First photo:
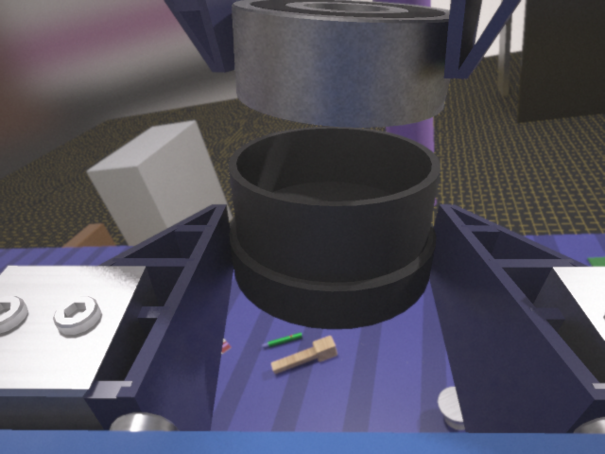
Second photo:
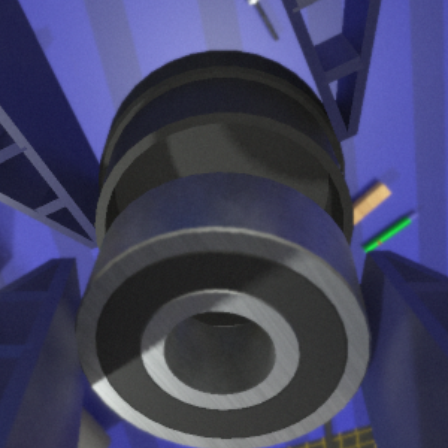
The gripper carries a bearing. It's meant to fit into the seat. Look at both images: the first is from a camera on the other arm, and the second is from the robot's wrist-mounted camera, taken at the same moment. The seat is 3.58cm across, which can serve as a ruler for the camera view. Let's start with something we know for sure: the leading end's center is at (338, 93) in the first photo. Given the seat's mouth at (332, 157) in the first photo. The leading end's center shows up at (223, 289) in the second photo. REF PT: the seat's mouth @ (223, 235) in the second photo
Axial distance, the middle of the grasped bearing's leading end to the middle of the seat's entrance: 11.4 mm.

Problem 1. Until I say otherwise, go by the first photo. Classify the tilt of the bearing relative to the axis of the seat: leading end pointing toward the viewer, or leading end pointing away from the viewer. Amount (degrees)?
Away, 1.9°
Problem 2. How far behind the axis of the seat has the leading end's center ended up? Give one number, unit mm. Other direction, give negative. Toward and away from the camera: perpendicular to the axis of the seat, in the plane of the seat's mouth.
1.3
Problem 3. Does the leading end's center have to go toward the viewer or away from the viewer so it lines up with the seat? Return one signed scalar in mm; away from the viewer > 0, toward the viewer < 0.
-1.3
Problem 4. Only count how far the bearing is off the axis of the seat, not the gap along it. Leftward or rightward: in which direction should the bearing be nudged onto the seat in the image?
Leftward
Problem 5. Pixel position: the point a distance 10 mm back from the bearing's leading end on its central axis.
(344, 29)
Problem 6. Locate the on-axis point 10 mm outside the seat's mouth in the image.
(333, 102)
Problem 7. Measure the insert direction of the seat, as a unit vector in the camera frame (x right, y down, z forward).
[0.02, 0.86, 0.52]
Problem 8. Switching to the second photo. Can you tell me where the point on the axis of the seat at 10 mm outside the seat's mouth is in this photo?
(225, 274)
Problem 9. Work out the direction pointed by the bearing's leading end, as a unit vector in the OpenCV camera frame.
[0.10, -0.57, 0.82]
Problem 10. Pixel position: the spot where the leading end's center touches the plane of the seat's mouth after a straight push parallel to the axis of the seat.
(221, 244)
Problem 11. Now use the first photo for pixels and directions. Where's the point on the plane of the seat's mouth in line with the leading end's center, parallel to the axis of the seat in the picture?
(337, 154)
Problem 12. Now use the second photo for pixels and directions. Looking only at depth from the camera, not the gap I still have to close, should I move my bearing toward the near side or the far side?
Toward the near side.
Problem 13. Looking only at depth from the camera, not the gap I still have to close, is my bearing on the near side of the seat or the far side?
It's on the far side.
